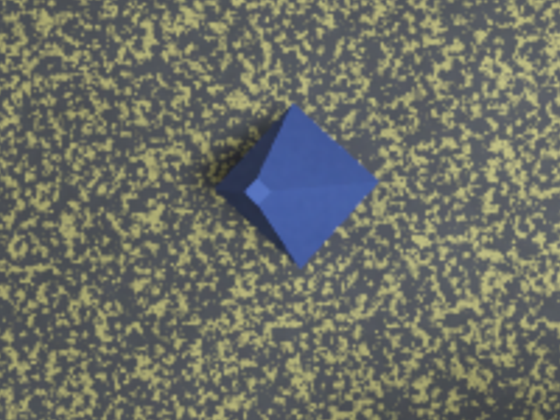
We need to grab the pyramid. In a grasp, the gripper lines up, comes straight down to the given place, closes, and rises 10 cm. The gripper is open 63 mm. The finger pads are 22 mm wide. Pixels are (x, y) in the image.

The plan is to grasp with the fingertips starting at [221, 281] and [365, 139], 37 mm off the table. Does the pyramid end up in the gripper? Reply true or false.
true
